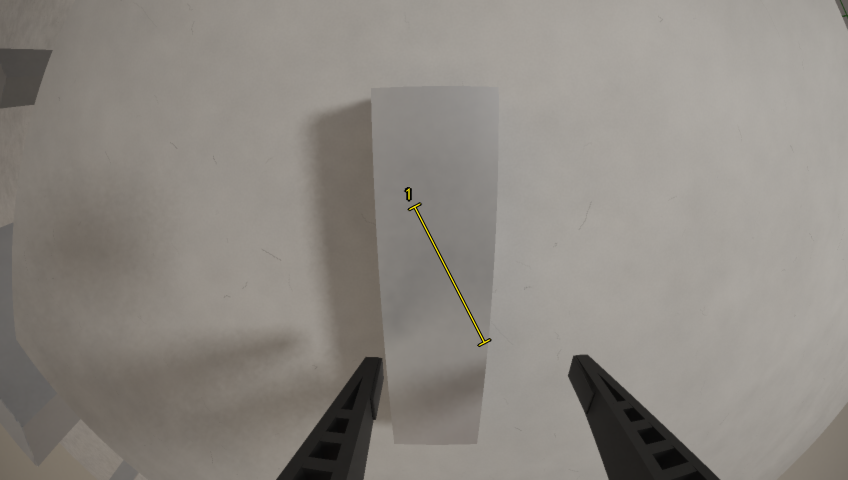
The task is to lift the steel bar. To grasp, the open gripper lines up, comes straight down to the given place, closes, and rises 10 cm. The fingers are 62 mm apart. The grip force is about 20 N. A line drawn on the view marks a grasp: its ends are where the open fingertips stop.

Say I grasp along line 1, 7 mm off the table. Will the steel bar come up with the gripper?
No
